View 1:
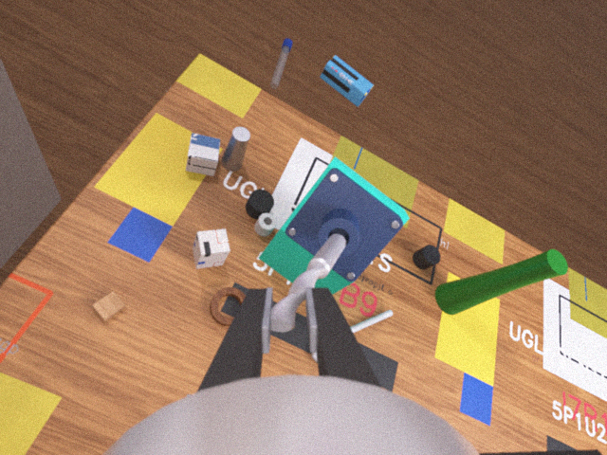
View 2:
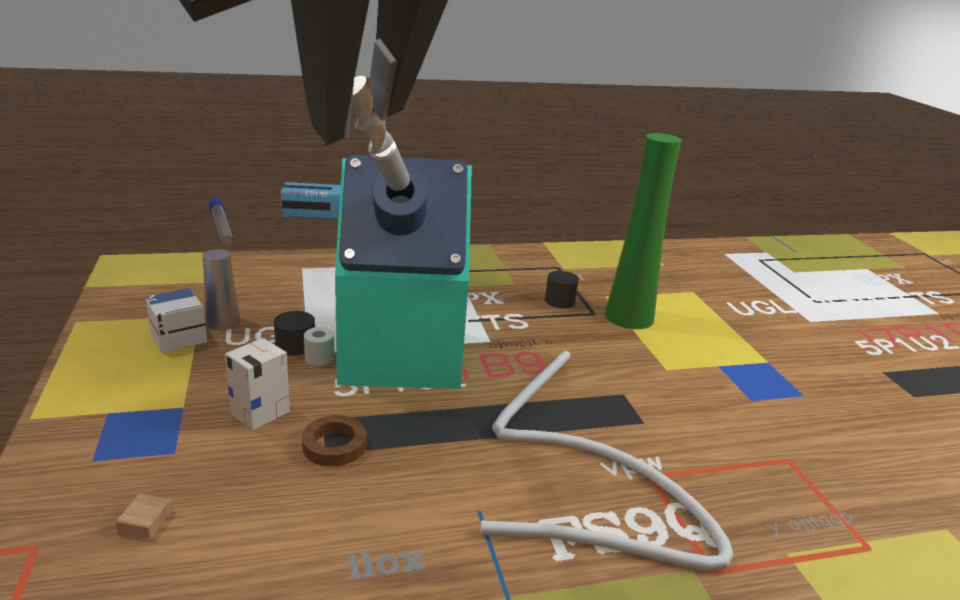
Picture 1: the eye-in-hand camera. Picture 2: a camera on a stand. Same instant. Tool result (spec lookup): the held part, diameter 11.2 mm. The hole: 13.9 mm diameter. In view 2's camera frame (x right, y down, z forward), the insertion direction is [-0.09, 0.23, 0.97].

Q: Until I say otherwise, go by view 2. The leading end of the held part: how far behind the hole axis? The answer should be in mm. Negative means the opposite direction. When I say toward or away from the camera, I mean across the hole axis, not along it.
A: 0.8
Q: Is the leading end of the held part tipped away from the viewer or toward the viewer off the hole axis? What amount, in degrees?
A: Away, 5 degrees
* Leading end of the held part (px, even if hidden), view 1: (337, 241)
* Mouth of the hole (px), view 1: (338, 238)
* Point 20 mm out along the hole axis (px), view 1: (336, 248)
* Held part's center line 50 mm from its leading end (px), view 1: (316, 271)
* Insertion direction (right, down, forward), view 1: [0.13, -0.26, 0.96]
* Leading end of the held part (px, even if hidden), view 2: (398, 179)
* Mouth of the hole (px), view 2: (399, 189)
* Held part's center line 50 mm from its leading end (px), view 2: (380, 143)
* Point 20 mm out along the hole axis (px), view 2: (399, 173)
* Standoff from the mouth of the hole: 10.3 mm
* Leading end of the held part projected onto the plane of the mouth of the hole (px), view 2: (398, 188)
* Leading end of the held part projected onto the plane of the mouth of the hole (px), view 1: (338, 237)
